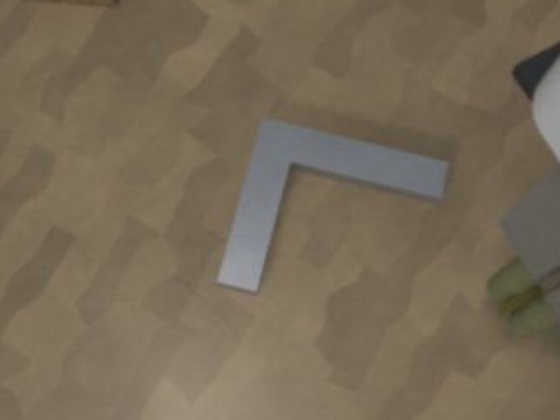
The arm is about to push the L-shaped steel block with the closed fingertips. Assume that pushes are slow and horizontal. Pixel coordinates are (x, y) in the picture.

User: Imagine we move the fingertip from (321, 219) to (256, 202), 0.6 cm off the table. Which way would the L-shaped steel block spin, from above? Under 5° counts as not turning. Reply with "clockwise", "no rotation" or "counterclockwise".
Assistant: clockwise
